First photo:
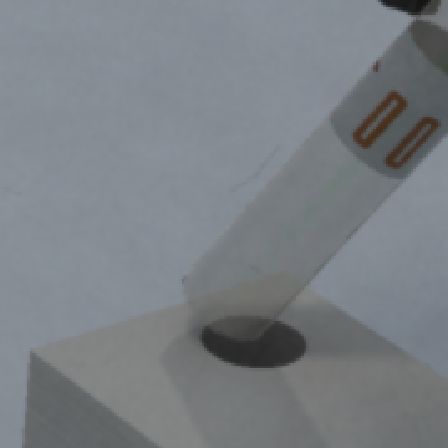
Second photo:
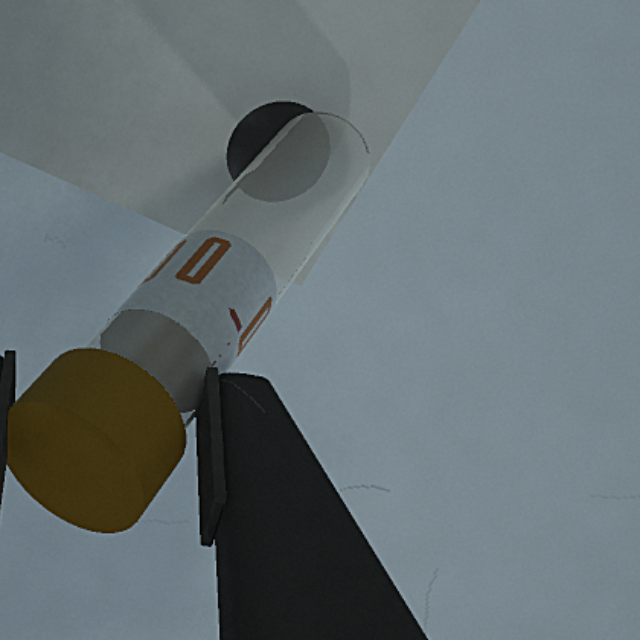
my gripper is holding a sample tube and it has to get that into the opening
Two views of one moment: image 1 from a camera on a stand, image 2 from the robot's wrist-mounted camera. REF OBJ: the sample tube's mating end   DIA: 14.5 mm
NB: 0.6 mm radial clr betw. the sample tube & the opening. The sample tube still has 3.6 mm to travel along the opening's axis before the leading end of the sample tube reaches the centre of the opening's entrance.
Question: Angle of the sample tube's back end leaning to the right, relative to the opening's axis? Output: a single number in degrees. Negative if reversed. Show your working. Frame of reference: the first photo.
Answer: Tip at [217, 310]
50 mm back along its center line: [430, 77]
If it were straight, that would be at [248, 13]
The difference has a component of 188.1 px to the right
At about 7.09 px/mm, that's 188.1 / 7.09 = 26.5 mm
Its back end leans asin(26.5 / 50) = 32° that way, so its tip points to the left
=> +32
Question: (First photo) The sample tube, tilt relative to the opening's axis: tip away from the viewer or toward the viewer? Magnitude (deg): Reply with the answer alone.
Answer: 0°
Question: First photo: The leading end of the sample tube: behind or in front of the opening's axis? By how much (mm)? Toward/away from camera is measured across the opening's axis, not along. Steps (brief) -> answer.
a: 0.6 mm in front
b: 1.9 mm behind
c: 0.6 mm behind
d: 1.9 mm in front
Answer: The first photo: tip at [217, 310], opening at [253, 341]
The second photo: tip at [323, 155], opening at [278, 152]
Let g be the gap along the axis, d the offset away from the first photo's camera, and s the offset to the right in the first photo
s ≈ -5.8 mm
In the first photo it looks 4.1 mm out along the axis: 0.86 g + 0.5 d = 4.1
In the second photo it looks 3.9 mm out along the axis: 0.31 g + 0.94 d - 0.17 s = 3.9
Solving: g = 3.7 mm, d = 1.9 mm
=> b
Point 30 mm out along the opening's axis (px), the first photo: [272, 166]
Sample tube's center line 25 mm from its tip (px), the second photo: [257, 236]
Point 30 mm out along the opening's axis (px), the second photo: [314, 215]
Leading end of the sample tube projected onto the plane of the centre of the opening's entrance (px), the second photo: [318, 148]
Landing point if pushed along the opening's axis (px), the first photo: [215, 331]
